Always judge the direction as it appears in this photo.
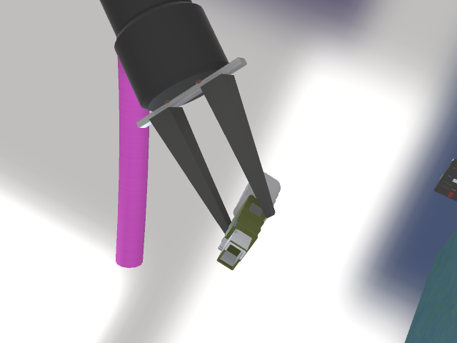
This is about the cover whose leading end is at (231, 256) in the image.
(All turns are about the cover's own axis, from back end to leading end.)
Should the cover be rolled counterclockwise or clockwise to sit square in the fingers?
clockwise
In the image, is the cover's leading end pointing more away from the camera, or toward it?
toward
